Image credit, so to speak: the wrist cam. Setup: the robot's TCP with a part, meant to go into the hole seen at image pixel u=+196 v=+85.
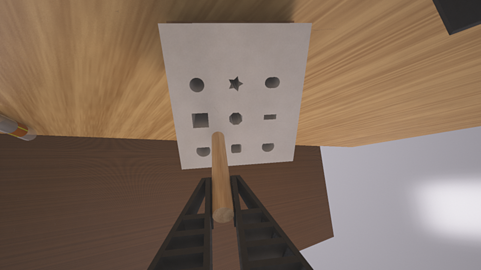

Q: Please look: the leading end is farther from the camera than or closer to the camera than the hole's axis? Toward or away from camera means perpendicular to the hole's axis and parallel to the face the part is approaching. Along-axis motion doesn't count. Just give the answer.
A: Farther
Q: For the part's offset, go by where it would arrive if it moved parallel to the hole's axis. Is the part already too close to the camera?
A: No
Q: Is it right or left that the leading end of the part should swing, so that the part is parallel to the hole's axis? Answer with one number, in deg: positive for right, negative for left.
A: 0
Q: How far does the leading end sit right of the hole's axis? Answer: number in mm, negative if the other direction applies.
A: 12.4
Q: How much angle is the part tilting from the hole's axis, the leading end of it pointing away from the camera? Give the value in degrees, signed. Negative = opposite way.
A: 1
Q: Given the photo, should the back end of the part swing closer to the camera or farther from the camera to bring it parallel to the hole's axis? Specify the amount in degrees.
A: 1° farther
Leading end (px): (217, 137)
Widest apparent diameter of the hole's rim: 15 px
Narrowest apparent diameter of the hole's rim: 14 px
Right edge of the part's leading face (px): (224, 137)
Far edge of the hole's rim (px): (196, 92)
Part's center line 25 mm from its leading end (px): (219, 161)
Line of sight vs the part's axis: 28°
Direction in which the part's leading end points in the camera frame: [-0.13, -0.46, 0.88]
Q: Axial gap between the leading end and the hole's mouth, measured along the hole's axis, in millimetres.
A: Can't tell exactly when looking along the axis: probably 0 to 8 mm. A side view would help.
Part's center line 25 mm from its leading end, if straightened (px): (219, 161)
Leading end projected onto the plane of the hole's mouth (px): (217, 133)
